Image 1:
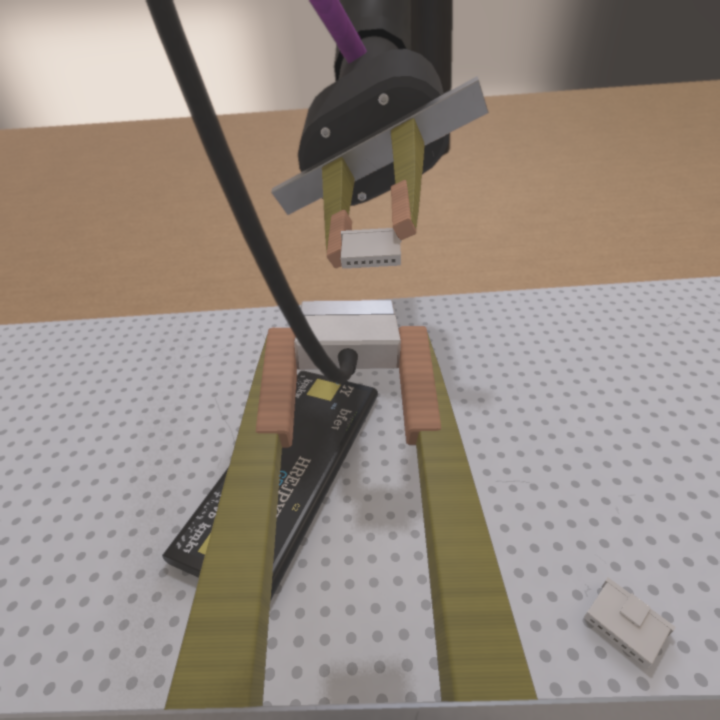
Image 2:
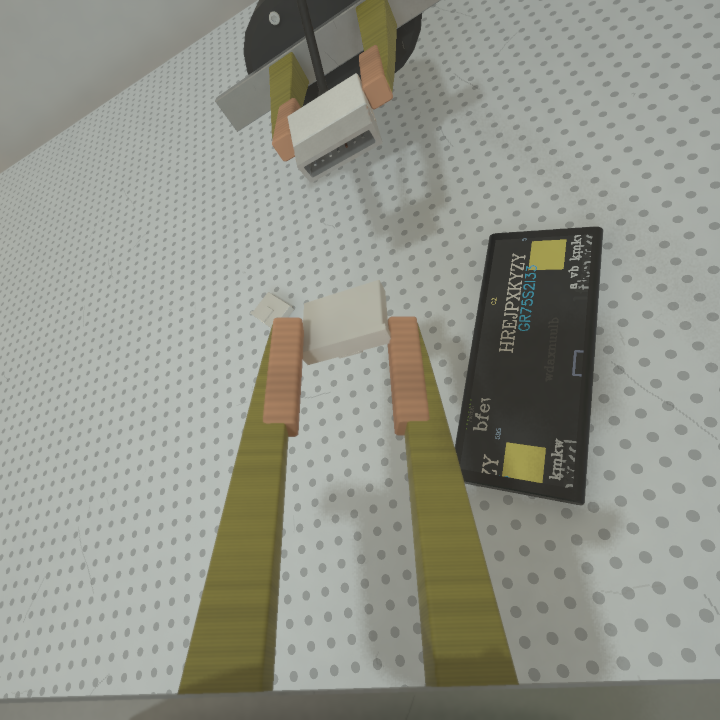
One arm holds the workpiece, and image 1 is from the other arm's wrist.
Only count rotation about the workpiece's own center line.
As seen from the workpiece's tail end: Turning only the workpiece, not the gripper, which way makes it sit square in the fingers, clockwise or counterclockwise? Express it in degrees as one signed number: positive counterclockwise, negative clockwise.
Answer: -23.5
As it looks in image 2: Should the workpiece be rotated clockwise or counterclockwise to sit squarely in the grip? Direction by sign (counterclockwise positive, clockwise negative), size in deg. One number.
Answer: -23.5
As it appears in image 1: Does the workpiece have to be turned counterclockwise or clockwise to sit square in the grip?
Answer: Counterclockwise
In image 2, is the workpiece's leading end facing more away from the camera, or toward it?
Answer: Away
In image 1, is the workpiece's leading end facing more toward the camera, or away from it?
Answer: Toward
